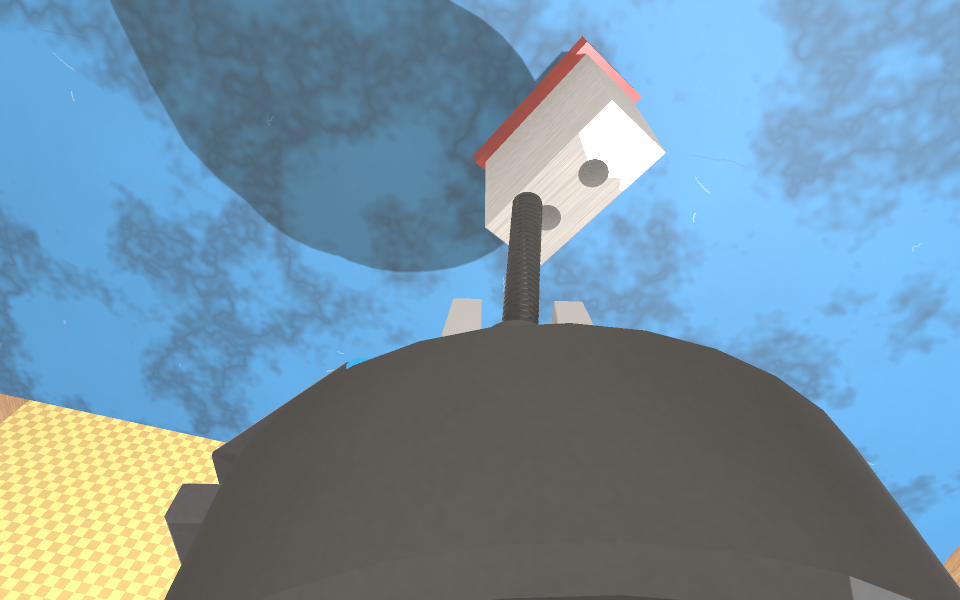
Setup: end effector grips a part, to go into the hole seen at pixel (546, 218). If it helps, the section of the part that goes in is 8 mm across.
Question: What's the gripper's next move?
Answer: Swing the part's back end 6.4 degrees to the right and 8.6 degrees toward the viewer, pivoting on its tip. Move the part 4.5 mm to the right and 11.2 mm away from the viewer. Then guide it straight in.

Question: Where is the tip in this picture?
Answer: (527, 203)

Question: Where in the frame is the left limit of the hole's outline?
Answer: (532, 220)

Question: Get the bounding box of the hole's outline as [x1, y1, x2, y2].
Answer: [532, 205, 560, 230]

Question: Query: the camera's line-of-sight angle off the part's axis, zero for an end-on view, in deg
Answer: 36.0 degrees

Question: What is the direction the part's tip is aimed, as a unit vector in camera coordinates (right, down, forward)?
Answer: [0.09, -0.70, 0.71]

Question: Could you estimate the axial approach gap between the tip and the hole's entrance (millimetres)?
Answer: 11.0 mm

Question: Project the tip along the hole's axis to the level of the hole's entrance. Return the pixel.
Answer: (525, 185)
